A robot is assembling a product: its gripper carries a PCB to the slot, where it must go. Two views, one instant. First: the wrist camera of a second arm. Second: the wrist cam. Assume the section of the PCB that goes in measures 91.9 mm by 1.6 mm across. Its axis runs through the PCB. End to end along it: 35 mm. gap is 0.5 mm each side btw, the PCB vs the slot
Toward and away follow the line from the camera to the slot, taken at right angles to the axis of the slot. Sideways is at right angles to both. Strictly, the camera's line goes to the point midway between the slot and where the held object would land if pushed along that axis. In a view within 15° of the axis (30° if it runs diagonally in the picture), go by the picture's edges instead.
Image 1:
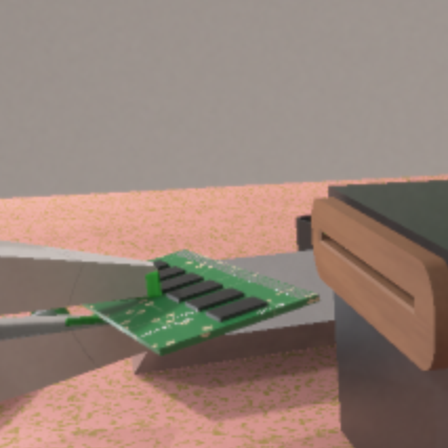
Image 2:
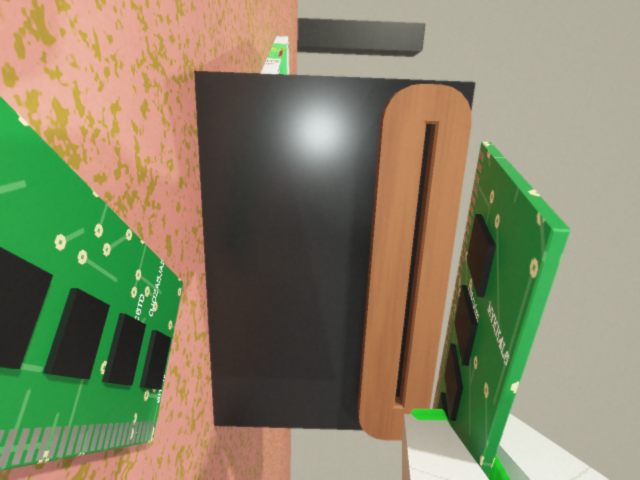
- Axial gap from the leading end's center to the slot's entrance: 29.6 mm
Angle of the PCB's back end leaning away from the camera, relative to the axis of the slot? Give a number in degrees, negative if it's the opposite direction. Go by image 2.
4
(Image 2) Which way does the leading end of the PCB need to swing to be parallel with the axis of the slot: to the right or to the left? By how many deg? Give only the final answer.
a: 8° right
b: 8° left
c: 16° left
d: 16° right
c
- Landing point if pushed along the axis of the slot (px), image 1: (361, 262)
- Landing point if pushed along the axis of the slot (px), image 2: (416, 288)
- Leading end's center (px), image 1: (243, 271)
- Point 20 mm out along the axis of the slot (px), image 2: (432, 312)
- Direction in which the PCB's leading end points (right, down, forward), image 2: [0.19, -0.46, 0.87]
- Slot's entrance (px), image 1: (359, 265)
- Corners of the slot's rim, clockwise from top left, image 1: (319, 231), (411, 298), (411, 309), (320, 240)
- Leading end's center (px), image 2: (448, 341)
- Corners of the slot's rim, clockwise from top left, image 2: (426, 128), (435, 129), (402, 403), (395, 403)
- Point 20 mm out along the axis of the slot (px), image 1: (281, 271)
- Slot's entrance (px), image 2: (413, 281)
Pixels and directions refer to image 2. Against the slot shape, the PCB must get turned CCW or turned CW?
CW
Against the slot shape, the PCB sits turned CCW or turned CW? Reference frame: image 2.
CCW
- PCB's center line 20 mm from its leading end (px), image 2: (459, 416)
